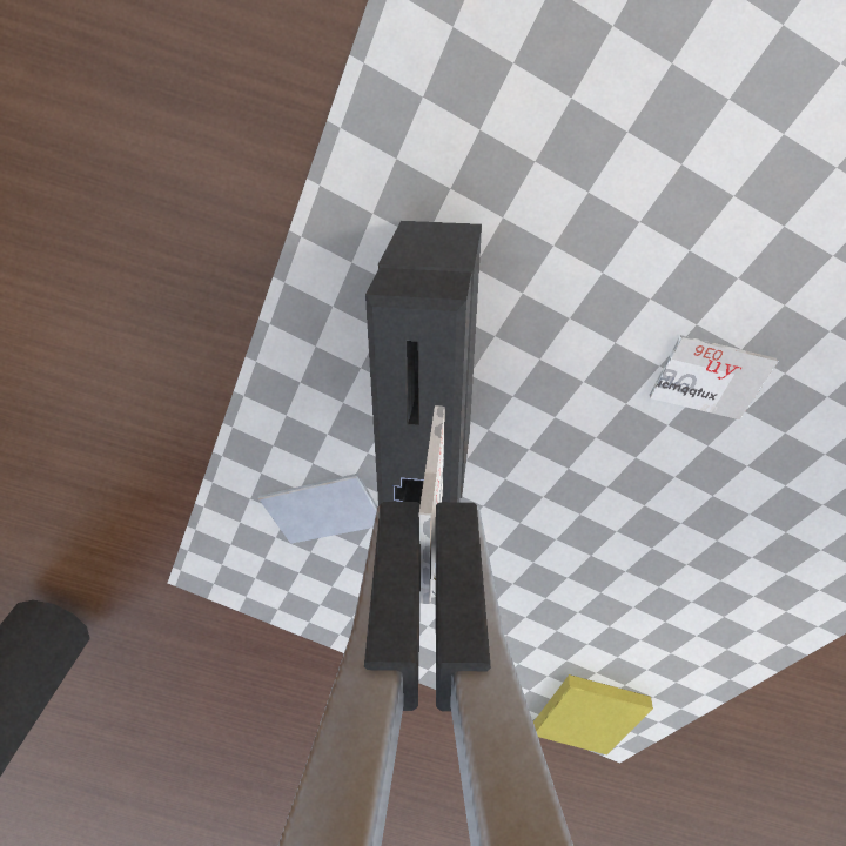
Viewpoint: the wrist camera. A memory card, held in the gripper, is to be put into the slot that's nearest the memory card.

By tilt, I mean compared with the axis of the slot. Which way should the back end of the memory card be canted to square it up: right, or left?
It should be canted left.

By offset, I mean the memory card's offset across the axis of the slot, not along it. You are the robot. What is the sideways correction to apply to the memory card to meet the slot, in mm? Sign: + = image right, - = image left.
-9.5 mm
